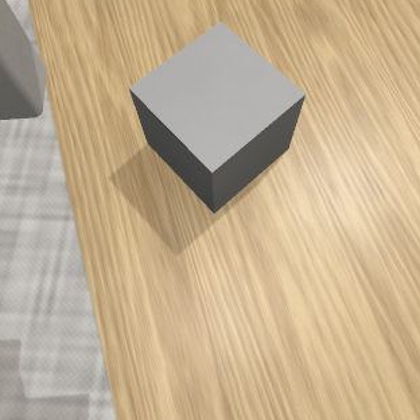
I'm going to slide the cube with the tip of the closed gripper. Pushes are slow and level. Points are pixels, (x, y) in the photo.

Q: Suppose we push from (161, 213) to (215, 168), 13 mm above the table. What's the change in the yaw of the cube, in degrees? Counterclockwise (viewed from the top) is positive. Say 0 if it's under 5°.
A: 35
